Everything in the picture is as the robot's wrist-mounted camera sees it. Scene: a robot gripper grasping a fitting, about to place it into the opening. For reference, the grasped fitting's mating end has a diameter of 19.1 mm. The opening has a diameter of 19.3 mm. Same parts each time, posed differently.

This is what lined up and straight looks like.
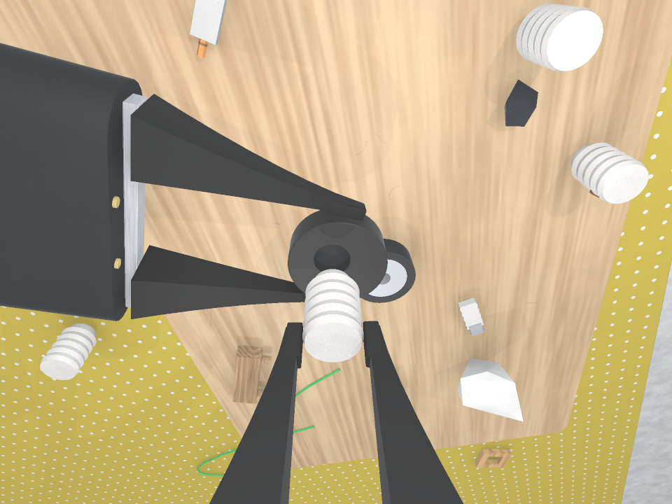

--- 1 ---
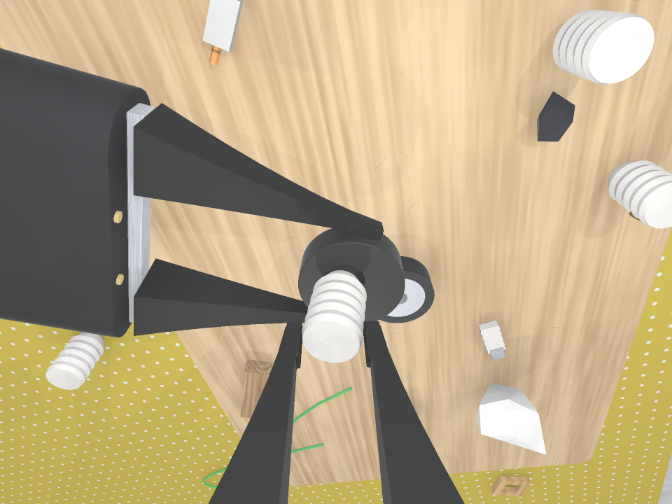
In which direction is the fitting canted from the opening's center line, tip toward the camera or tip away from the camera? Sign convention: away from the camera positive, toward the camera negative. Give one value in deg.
+1

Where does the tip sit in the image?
(341, 285)

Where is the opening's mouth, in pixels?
(345, 281)

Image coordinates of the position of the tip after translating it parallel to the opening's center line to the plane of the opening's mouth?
(341, 280)

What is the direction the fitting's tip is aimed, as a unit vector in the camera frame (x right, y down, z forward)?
[0.13, -0.54, 0.83]

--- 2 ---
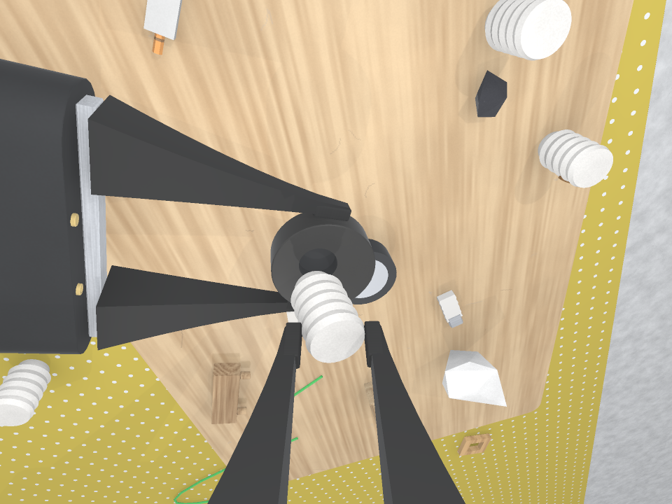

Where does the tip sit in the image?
(313, 286)

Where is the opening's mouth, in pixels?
(318, 264)

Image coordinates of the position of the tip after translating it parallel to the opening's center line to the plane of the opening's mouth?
(310, 272)

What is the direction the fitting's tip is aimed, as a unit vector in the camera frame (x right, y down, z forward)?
[-0.31, -0.53, 0.79]

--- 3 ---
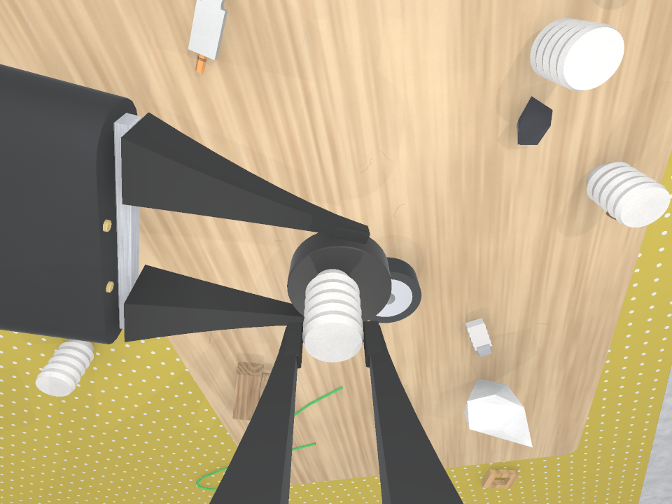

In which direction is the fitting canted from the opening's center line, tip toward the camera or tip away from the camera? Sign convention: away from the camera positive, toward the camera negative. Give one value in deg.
0

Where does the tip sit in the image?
(332, 284)

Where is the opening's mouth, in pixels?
(333, 284)

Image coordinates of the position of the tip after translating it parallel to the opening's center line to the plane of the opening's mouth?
(332, 276)

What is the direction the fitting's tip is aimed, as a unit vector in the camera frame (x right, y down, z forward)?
[-0.02, -0.57, 0.82]

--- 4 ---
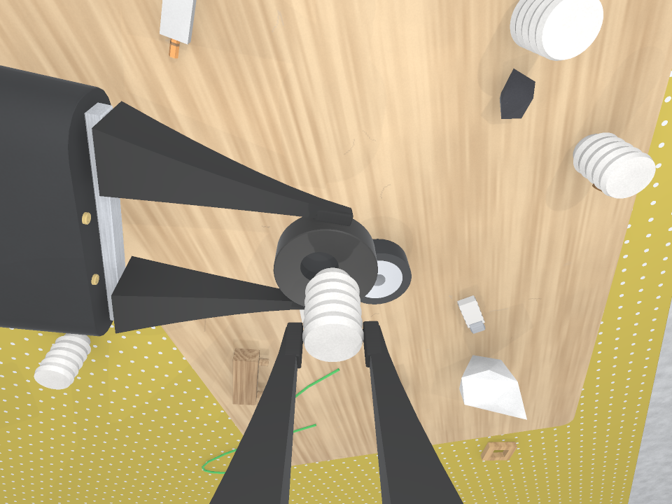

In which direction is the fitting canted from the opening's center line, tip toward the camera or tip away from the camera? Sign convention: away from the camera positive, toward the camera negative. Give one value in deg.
0

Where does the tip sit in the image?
(332, 282)

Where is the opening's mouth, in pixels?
(319, 267)

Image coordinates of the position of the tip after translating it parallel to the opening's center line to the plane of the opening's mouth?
(332, 268)

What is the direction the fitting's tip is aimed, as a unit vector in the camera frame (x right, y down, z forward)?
[-0.02, -0.60, 0.80]

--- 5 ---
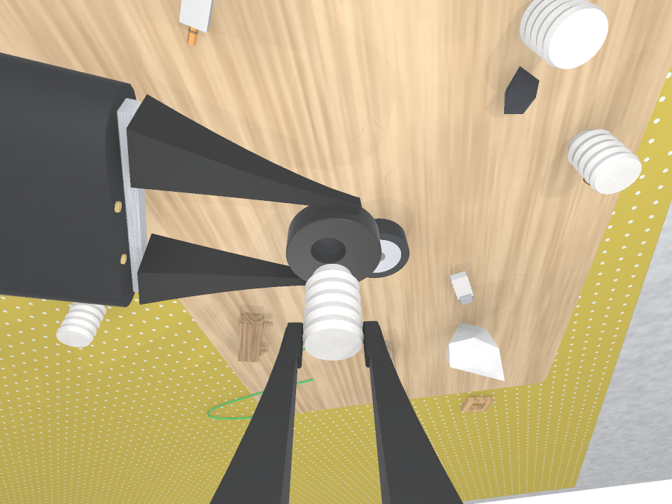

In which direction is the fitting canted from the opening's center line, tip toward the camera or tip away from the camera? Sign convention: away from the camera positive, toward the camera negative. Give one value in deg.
0

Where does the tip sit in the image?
(332, 277)

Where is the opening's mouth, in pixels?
(328, 251)

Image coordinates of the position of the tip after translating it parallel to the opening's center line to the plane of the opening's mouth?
(331, 236)

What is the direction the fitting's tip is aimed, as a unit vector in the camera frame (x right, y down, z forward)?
[-0.02, -0.69, 0.72]
